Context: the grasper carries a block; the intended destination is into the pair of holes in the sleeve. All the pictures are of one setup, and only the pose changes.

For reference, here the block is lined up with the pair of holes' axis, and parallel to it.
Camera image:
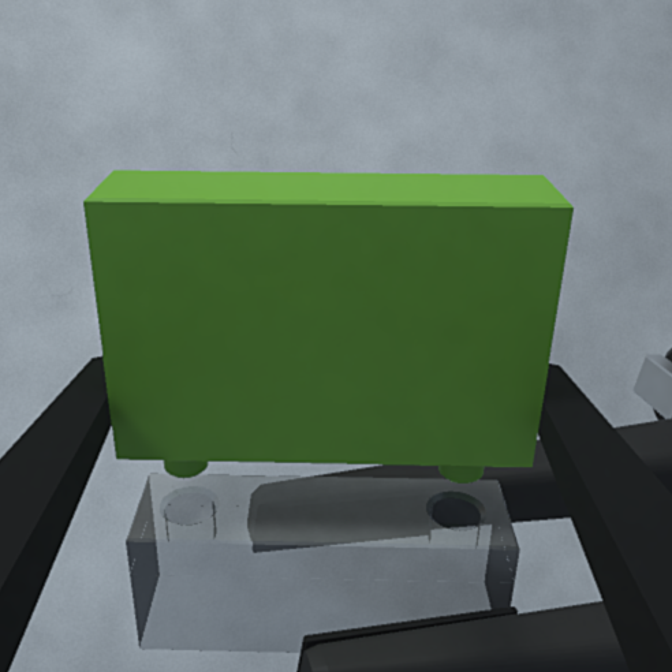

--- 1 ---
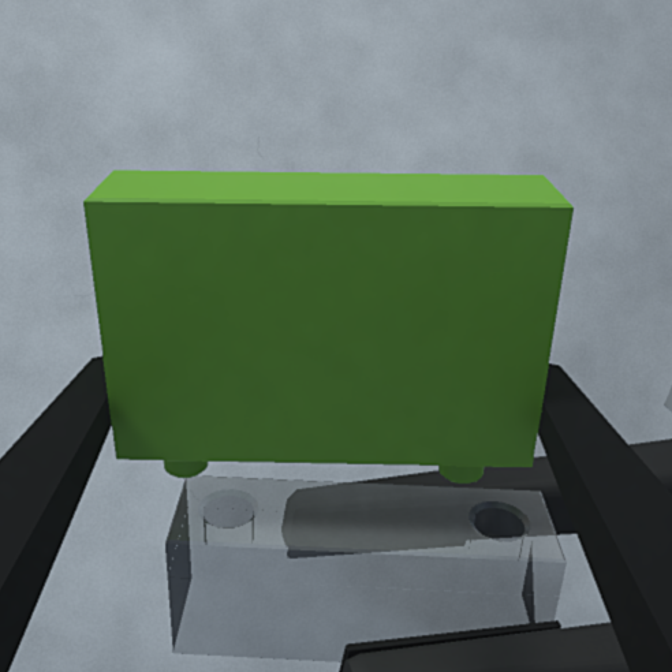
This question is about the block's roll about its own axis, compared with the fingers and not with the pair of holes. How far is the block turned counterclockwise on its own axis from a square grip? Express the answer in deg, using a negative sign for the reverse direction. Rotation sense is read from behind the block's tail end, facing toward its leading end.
0
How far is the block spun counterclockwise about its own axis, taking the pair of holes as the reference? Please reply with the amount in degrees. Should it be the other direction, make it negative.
+1
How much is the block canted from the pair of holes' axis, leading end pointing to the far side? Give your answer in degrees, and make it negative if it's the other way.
+1
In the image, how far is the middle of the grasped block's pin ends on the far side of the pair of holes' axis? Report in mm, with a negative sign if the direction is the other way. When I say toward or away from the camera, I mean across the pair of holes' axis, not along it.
+1.5
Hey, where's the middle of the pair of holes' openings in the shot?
[363, 514]
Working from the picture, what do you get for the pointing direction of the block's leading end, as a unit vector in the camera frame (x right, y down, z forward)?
[-0.01, 0.90, 0.44]
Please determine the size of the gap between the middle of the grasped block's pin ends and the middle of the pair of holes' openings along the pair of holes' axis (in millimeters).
7.2

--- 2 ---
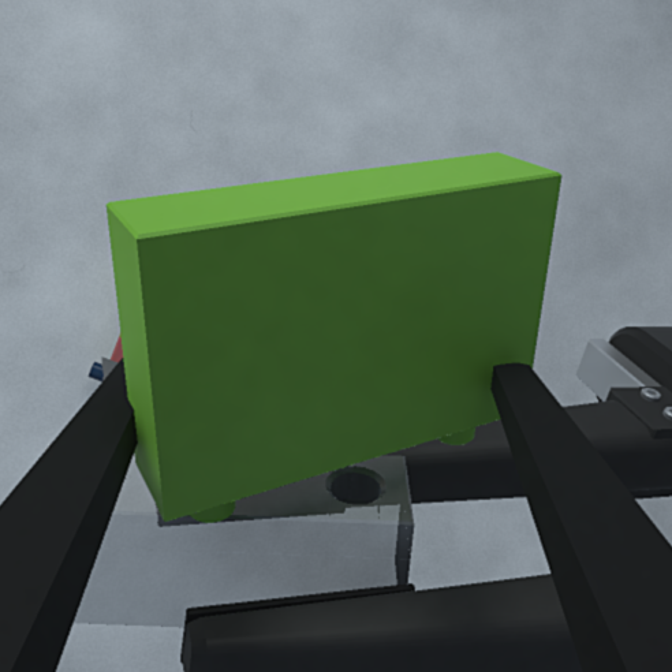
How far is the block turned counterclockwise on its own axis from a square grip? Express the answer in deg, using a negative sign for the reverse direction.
+28
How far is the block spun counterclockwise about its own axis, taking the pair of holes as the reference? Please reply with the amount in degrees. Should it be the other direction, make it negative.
+28
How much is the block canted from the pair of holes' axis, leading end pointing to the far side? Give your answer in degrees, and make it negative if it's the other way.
-1
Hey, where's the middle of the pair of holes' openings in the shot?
[219, 479]
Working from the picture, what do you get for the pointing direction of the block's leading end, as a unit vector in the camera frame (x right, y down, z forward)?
[-0.01, 0.90, 0.44]
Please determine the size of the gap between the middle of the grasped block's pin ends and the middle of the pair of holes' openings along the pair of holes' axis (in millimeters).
2.3

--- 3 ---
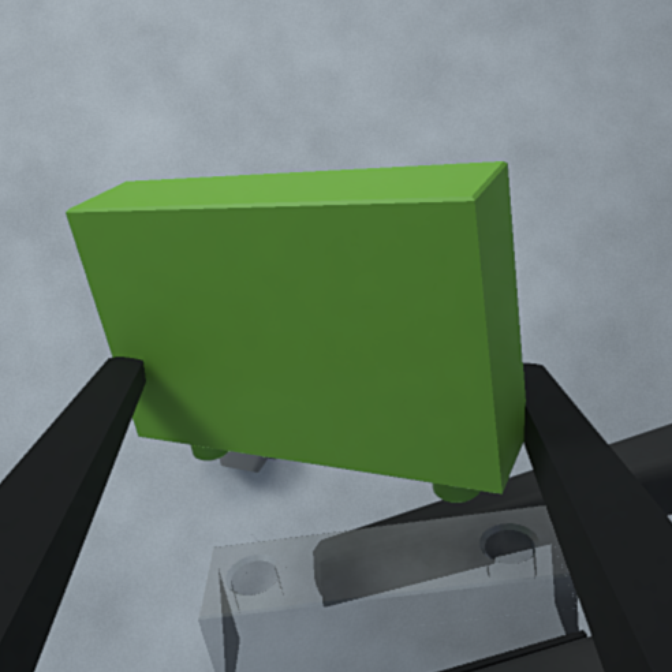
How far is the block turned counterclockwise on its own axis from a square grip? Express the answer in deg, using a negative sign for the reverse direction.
-26
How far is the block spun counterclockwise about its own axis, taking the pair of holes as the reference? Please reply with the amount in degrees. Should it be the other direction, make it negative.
-26
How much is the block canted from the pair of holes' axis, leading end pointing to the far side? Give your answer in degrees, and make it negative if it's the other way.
0
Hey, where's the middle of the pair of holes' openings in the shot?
[379, 558]
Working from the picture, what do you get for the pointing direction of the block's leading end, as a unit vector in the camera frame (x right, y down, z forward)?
[0.18, 0.89, 0.41]
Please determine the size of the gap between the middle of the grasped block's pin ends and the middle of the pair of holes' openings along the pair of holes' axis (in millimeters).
20.1

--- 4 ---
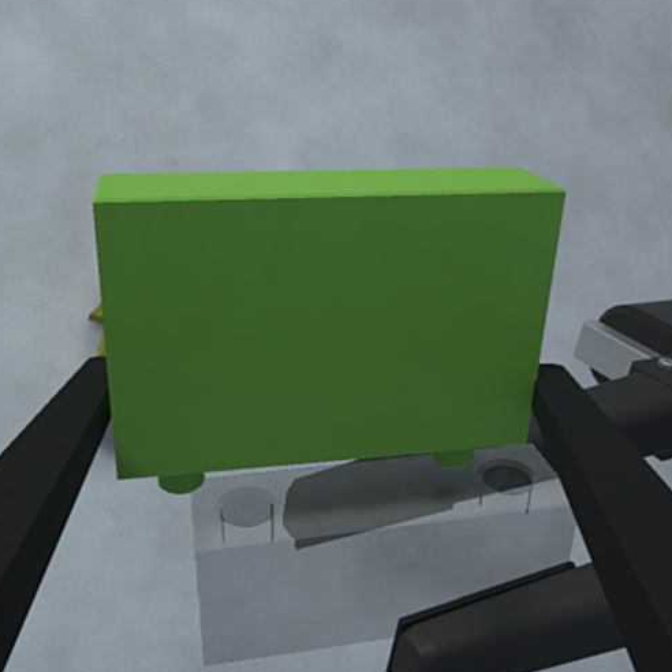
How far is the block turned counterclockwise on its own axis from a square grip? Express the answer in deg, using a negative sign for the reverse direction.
+12
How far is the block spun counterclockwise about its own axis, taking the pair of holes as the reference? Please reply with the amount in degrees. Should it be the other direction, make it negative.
0
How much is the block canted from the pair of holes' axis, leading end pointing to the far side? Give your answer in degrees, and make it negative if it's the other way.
-2
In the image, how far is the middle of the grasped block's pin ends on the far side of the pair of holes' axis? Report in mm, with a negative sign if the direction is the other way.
-1.5
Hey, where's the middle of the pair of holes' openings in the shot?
[381, 490]
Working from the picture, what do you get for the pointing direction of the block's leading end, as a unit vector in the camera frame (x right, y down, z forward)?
[-0.02, 0.92, 0.40]
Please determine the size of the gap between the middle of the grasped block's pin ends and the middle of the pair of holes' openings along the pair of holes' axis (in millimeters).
4.3

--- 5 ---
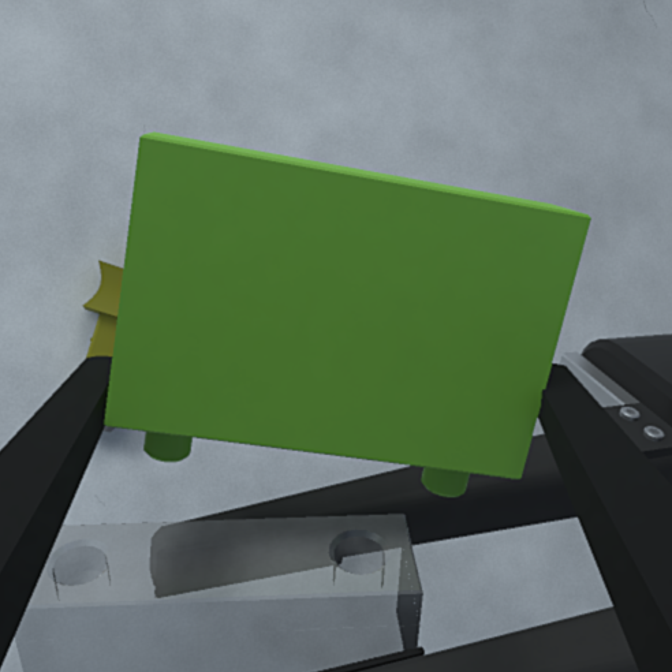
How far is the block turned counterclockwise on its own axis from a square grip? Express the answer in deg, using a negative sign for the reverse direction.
+7
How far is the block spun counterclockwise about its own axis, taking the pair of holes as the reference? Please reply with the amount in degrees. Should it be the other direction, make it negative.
+1
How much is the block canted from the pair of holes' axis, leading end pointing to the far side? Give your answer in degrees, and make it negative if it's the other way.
-13
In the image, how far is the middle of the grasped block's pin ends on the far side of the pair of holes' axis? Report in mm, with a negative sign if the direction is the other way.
+4.6
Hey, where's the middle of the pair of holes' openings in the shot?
[220, 556]
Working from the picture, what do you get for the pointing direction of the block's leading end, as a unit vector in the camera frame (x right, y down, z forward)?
[-0.18, 0.95, 0.24]
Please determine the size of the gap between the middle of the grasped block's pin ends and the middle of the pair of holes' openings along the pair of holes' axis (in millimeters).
12.6

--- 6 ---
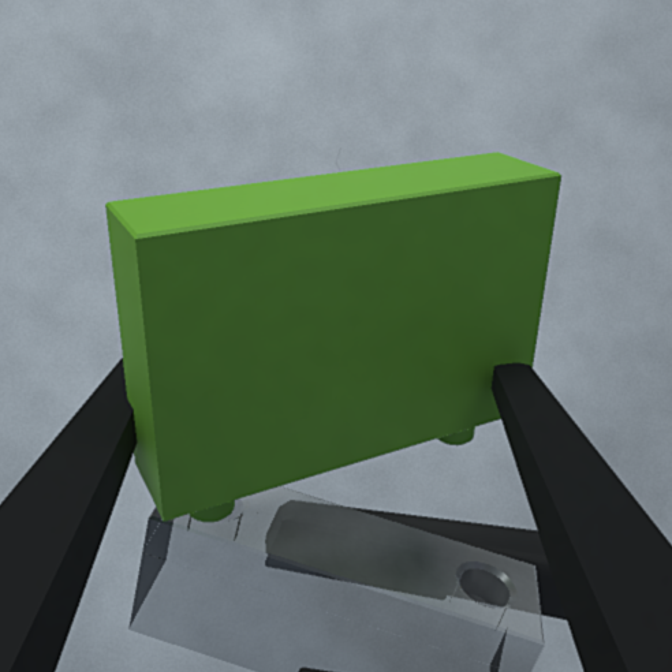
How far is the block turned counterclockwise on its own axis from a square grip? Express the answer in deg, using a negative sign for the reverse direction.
+28
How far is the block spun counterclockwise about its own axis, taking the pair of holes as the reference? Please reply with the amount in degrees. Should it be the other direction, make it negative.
+38
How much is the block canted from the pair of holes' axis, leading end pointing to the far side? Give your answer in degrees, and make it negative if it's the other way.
+4
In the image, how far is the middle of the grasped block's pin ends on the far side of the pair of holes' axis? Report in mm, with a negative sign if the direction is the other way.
+5.3
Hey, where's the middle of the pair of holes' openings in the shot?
[350, 541]
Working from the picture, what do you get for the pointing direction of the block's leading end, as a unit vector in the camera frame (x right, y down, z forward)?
[-0.01, 0.90, 0.44]
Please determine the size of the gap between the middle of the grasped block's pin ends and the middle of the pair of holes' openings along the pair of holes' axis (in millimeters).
8.6

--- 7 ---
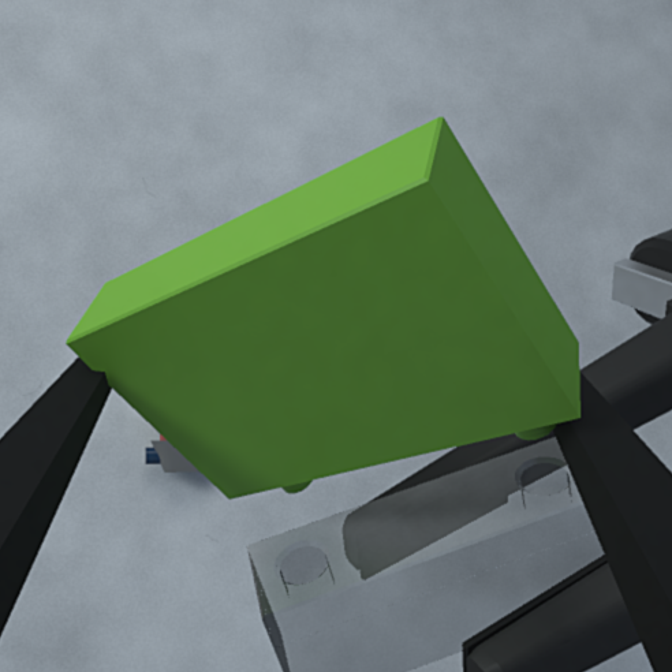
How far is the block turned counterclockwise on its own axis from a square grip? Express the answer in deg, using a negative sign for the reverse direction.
-15
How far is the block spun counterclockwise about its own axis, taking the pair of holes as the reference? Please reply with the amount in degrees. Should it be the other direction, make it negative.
-31
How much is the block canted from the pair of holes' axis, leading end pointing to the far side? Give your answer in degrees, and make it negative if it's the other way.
+3
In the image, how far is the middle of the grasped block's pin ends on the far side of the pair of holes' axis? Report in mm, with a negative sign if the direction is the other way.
0.0
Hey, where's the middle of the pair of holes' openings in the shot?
[424, 518]
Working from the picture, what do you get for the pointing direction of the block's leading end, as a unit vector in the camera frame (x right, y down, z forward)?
[0.57, 0.69, 0.46]
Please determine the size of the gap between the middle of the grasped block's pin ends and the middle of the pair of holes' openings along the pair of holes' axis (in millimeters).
14.3
